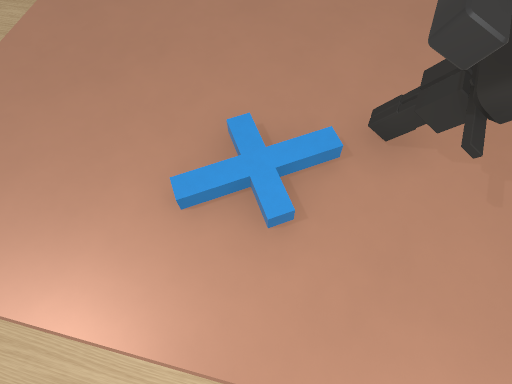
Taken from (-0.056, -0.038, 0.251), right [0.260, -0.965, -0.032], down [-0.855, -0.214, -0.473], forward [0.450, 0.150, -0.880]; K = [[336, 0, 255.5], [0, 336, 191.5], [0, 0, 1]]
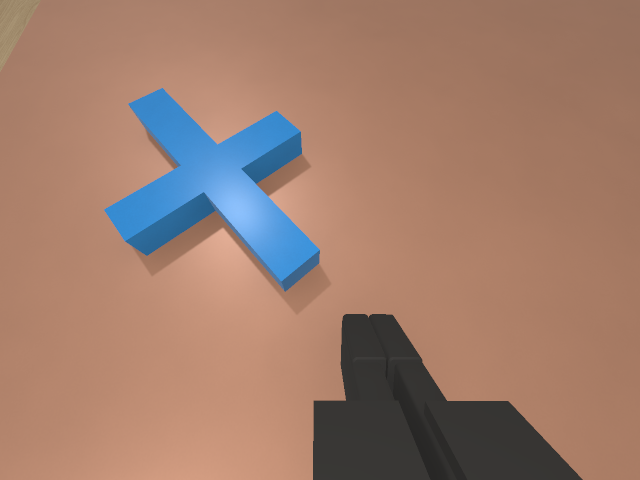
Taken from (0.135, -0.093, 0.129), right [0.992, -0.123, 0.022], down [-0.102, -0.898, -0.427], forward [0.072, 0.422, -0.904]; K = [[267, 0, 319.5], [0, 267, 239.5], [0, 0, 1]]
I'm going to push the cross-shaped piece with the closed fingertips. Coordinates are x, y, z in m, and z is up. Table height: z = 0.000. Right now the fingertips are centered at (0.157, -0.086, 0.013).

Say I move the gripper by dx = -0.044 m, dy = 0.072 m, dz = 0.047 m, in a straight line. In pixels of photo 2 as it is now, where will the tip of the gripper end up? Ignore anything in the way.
(229, 131)

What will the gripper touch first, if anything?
Nothing
